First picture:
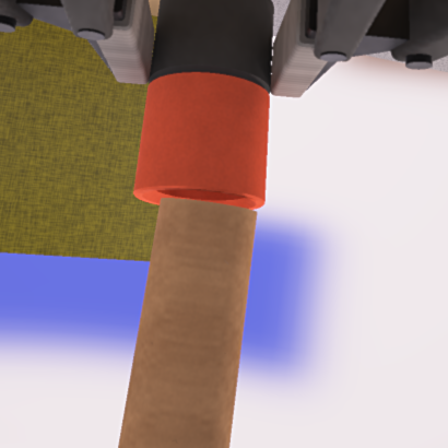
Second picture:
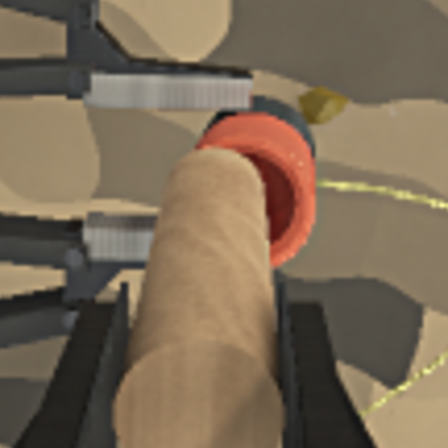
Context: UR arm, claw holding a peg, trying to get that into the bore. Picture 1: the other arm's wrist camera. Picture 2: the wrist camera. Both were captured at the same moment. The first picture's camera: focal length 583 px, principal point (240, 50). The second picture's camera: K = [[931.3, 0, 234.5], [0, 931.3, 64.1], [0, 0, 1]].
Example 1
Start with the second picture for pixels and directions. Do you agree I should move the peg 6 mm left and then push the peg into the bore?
No. That move goes the wrong way. Tilt the peg's rear end 5.7° left and 2.0° towards the camera, pivoting on its tip. Shift the peg 6 mm right. Then slide it straight in.

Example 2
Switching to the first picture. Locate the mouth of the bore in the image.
(199, 200)

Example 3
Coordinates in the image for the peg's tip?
(209, 205)

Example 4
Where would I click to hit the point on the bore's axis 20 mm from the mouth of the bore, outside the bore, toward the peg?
(190, 299)

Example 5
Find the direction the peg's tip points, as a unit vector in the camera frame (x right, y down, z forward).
[0.13, -0.94, 0.33]

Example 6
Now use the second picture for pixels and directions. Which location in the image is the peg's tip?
(213, 195)

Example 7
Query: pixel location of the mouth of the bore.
(243, 205)

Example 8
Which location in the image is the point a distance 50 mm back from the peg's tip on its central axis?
(206, 308)

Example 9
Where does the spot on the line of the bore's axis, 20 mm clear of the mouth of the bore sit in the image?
(235, 236)

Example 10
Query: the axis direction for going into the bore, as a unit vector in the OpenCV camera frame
[0.08, -0.14, 0.99]

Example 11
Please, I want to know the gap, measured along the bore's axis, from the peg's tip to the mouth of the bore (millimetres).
2 mm

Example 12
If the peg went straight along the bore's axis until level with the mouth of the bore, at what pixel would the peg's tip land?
(214, 193)

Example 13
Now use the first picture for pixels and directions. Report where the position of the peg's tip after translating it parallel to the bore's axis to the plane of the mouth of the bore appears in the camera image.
(209, 197)
